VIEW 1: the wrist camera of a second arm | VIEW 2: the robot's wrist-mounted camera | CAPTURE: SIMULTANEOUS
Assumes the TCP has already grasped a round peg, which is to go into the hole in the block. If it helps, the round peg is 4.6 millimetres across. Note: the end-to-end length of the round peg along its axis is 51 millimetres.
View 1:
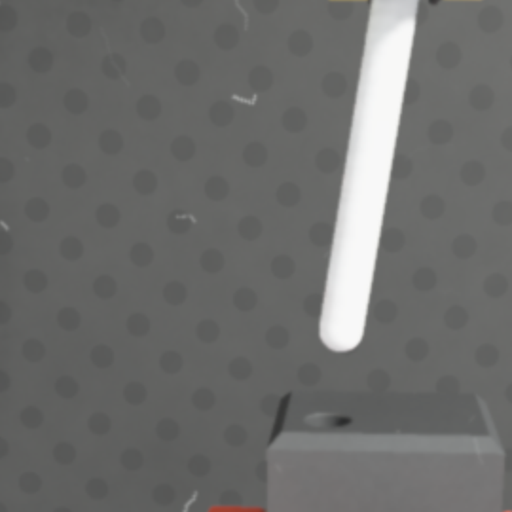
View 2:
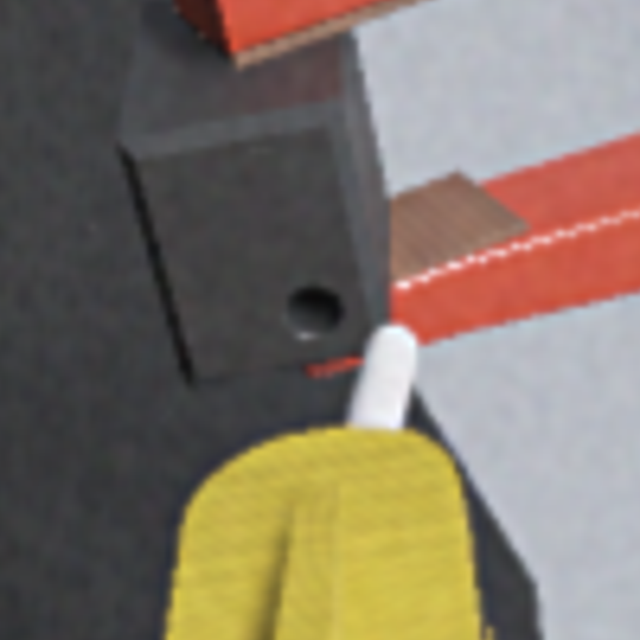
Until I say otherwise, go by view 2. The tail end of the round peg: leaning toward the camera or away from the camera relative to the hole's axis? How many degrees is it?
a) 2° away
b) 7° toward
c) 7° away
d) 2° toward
b
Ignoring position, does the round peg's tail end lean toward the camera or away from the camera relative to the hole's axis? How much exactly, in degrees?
toward, 7°
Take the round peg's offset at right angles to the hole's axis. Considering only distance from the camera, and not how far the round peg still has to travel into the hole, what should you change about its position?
Move it farther from the camera
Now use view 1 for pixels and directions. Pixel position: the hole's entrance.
(327, 420)
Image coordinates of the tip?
(337, 350)
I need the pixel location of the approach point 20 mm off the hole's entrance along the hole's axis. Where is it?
(329, 252)
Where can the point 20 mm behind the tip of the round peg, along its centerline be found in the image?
(368, 164)
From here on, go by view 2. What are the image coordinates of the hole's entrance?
(314, 311)
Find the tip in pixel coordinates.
(394, 341)
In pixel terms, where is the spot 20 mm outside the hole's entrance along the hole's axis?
(311, 423)
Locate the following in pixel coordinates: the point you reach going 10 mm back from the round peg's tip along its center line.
(382, 386)
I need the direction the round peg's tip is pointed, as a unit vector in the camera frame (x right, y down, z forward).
[0.13, -0.47, 0.87]
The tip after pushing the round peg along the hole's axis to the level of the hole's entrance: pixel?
(392, 286)
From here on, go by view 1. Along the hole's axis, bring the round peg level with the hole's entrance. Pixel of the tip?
(336, 440)
